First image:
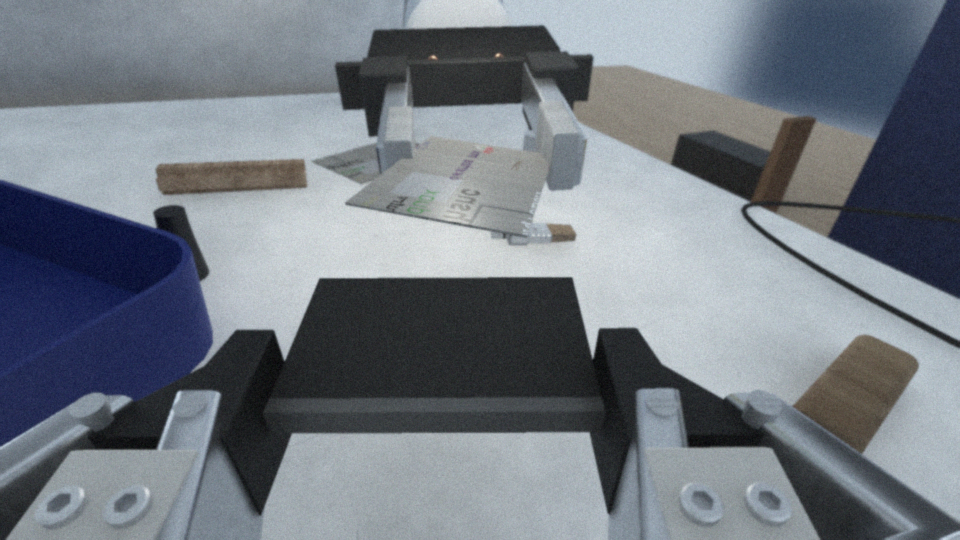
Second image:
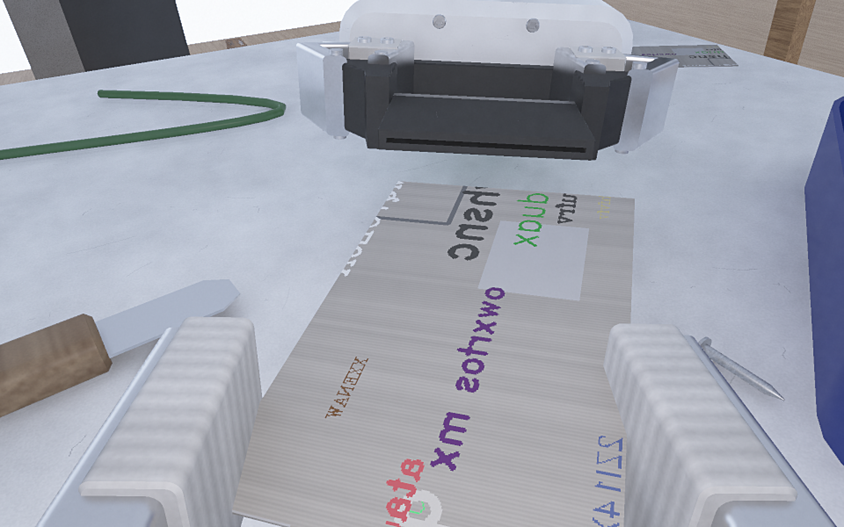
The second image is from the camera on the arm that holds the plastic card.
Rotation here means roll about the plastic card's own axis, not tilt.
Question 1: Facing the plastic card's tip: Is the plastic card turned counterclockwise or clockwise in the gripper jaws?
clockwise
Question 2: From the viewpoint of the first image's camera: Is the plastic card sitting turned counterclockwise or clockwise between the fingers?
clockwise
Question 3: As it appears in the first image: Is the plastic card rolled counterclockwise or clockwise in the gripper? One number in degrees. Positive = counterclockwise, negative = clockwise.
-7
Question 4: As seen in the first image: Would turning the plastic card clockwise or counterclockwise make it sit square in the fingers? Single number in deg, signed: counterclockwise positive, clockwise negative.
7
